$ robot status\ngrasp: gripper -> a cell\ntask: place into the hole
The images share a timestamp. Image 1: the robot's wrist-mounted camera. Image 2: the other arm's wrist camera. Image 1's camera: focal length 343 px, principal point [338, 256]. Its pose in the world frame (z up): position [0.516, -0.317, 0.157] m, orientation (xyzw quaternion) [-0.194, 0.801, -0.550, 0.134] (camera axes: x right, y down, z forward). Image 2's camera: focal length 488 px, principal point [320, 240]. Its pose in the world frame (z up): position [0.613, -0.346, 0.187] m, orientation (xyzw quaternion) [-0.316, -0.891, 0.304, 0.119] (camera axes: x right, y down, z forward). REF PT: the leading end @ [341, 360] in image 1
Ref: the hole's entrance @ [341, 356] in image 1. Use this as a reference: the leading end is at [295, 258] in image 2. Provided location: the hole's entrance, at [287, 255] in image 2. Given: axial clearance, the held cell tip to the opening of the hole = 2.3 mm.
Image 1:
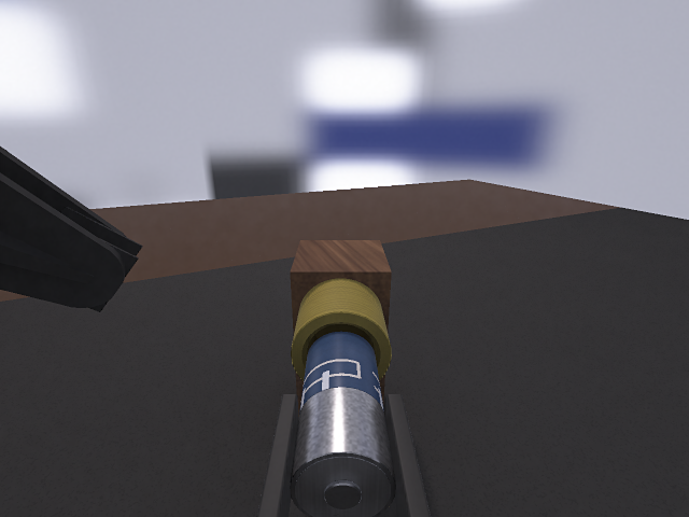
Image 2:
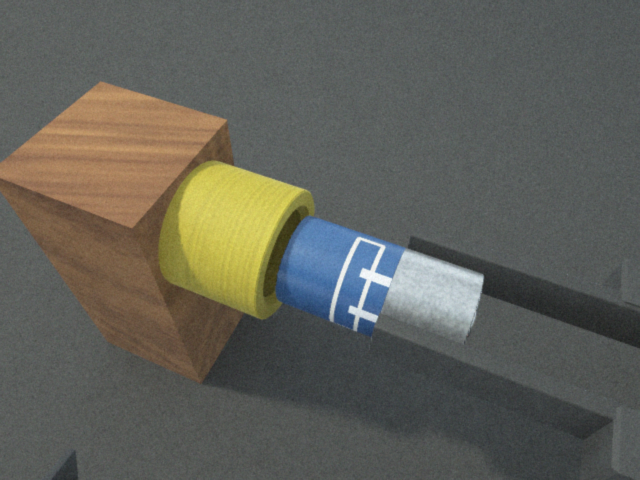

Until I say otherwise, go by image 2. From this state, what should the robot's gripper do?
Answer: It's lined up and straight, so push it straight in.
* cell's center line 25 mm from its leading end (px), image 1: [341, 411]
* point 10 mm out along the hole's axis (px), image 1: [341, 373]
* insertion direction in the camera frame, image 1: [0.00, -0.36, 0.93]
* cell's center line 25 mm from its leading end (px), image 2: [377, 288]
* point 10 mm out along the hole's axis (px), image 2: [319, 267]
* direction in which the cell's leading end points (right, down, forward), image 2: [-0.92, -0.32, 0.23]
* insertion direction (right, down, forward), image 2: [-0.92, -0.32, 0.23]
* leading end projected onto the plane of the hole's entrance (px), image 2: [287, 255]
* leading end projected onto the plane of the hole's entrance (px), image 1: [341, 356]
